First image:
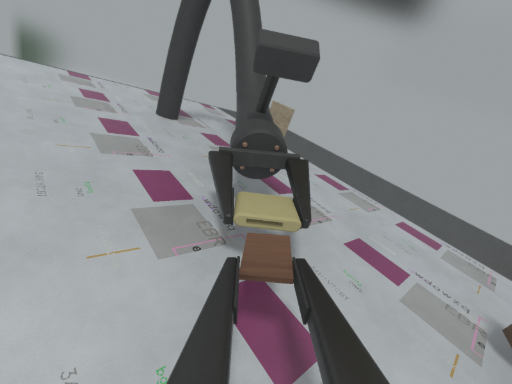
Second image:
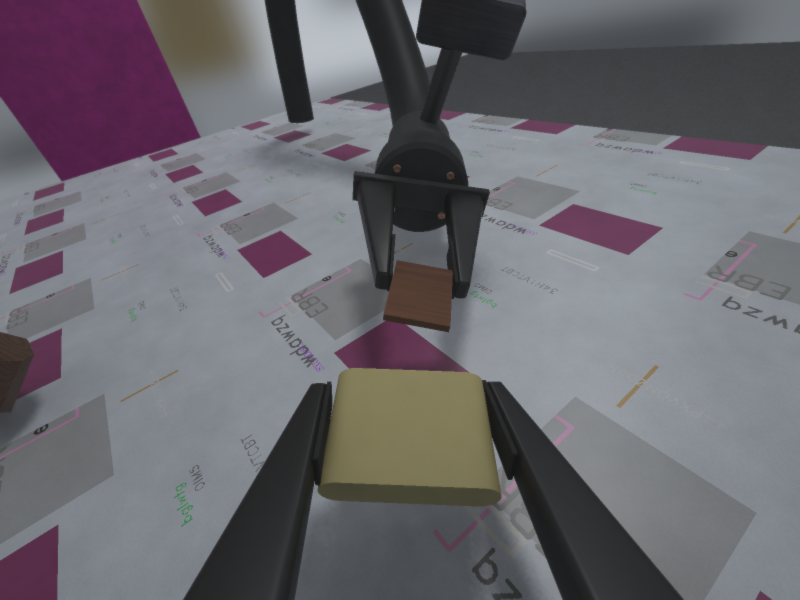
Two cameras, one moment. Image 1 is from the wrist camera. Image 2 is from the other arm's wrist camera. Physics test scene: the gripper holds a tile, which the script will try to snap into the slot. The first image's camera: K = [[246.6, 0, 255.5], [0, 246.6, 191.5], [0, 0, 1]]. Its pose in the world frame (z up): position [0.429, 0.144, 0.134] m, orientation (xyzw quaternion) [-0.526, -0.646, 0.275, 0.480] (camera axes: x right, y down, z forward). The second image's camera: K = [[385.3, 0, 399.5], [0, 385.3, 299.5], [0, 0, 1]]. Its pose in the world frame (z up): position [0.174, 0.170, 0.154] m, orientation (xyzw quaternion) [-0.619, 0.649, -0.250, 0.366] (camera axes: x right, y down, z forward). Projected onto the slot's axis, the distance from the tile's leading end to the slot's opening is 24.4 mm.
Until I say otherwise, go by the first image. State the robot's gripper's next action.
Swing the tile's rear end 6° to the right, pivoting on its leading end. Roll it 6° clockwise, as seen from its rear end. Shift the tile 1.3 mm to the left and 3.9 mm further from the camera. Then slide it straight in.
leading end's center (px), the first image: (268, 236)
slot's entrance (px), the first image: (264, 223)
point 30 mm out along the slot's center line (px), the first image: (267, 246)
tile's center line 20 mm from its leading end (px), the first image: (267, 254)
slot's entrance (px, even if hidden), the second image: (416, 376)
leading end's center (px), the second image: (416, 323)
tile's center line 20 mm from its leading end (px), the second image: (420, 293)
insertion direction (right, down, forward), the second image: [-0.03, 0.65, -0.76]
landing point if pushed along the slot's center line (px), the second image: (416, 369)
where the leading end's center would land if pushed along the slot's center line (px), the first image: (265, 218)
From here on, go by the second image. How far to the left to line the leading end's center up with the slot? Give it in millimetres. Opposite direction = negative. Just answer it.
0.0
